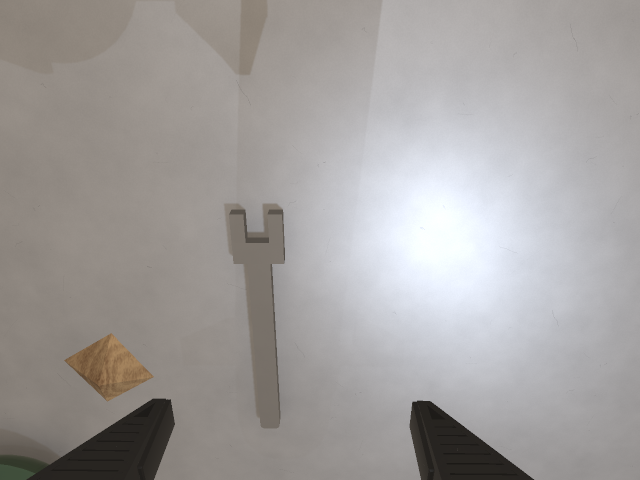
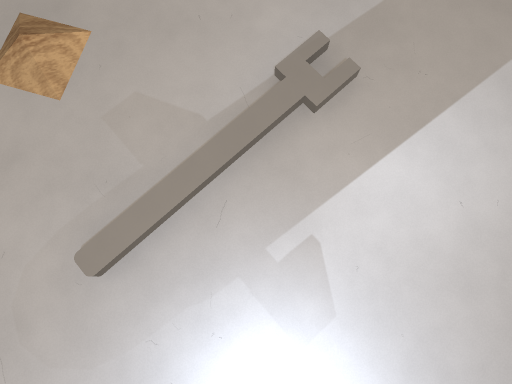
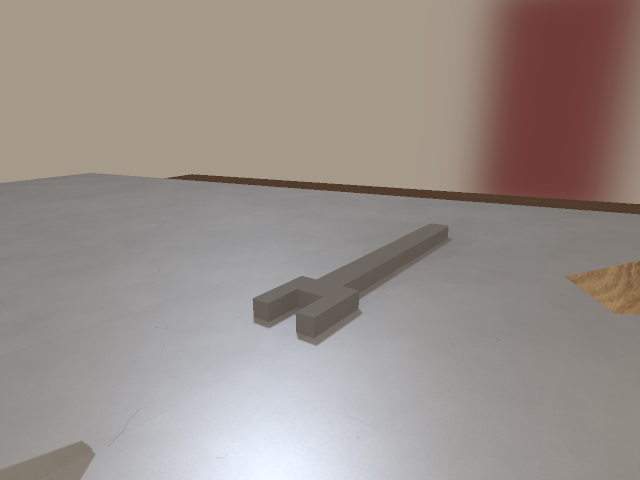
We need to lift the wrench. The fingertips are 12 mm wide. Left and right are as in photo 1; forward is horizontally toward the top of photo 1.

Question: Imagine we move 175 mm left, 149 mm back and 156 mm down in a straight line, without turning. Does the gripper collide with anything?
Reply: No
